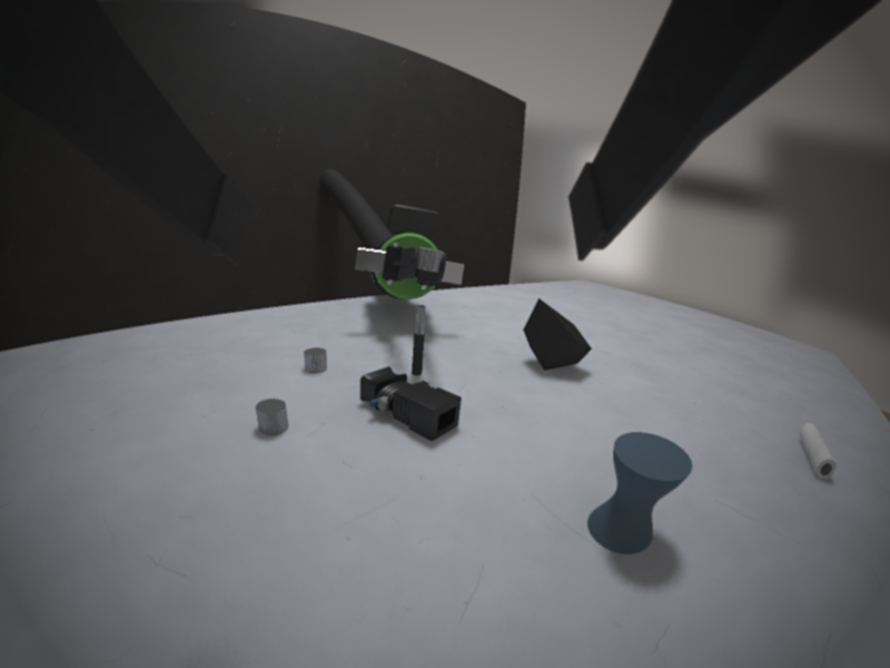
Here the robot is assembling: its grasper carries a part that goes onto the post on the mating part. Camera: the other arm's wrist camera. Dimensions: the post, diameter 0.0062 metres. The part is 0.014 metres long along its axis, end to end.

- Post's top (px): (421, 305)
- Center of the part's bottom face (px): (427, 269)
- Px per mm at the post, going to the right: 1.4
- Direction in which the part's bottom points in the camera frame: [-0.20, 0.94, 0.28]
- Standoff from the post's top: 26.3 mm
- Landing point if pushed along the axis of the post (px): (424, 305)

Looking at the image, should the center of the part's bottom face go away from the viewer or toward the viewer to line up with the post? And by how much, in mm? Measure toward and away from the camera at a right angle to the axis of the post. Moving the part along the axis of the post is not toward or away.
Hard to tell from this view: somewhere between 10.0 mm toward and 4.0 mm away. A closer look or another angle would help.

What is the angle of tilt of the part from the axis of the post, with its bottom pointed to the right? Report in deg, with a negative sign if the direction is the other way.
-7

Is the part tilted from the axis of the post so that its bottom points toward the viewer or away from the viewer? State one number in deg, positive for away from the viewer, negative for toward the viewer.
-1

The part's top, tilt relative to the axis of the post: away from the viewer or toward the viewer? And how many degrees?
Away, 1 degree

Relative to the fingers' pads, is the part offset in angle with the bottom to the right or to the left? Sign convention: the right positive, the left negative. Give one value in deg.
-1
